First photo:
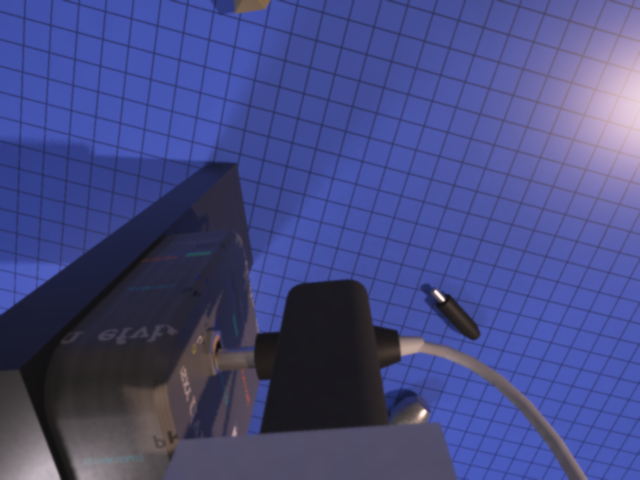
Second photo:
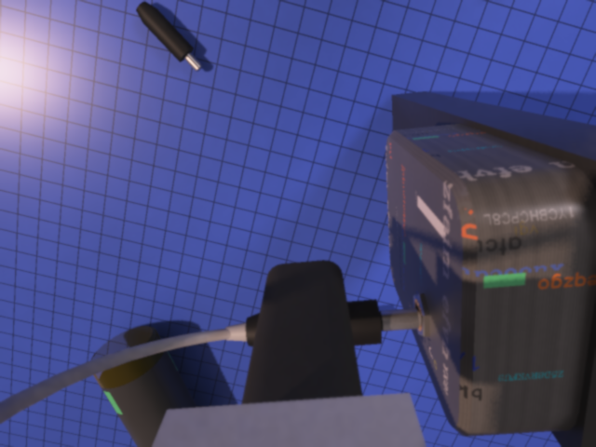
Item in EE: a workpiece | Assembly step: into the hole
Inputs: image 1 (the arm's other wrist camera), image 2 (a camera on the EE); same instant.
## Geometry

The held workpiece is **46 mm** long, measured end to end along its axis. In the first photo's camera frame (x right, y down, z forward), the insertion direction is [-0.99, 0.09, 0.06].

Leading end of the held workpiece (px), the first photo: x=217, y=360
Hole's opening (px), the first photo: x=218, y=351
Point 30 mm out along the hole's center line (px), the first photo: x=332, y=343
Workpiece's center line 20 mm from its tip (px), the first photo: x=294, y=353
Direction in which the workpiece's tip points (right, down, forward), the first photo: [-0.99, 0.09, 0.06]
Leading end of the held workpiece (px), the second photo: x=419, y=318
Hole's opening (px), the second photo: x=418, y=314
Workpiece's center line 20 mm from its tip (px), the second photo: x=344, y=323
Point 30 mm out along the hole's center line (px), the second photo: x=308, y=323
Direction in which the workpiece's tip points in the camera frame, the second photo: [0.99, -0.09, -0.06]
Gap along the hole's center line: 0.2 mm
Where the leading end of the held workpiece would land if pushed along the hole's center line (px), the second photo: x=420, y=318
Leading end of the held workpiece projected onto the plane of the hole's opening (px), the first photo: x=216, y=360
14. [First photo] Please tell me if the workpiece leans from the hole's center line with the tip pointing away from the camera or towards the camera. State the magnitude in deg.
0°
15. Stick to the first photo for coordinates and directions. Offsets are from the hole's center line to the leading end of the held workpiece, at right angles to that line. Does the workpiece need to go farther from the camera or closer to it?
Farther from the camera, by 1.8 mm.
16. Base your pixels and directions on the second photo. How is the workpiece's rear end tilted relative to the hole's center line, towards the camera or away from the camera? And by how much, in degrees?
0°
